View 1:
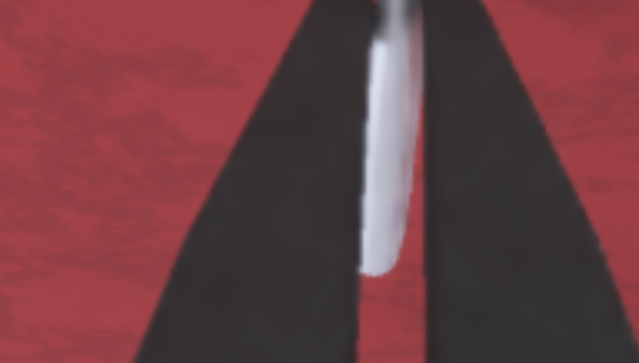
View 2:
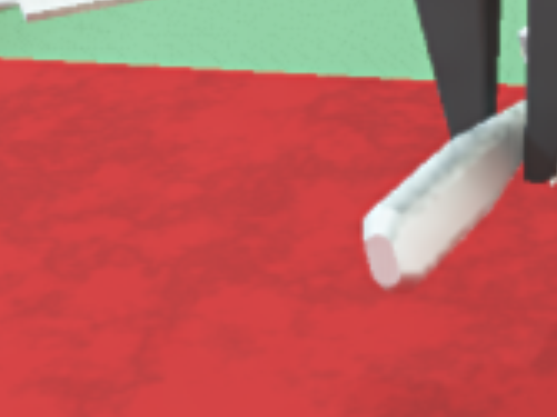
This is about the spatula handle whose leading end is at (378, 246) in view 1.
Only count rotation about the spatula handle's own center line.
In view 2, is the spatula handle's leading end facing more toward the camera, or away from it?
Toward

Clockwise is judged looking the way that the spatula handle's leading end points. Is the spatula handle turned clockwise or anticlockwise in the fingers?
Clockwise
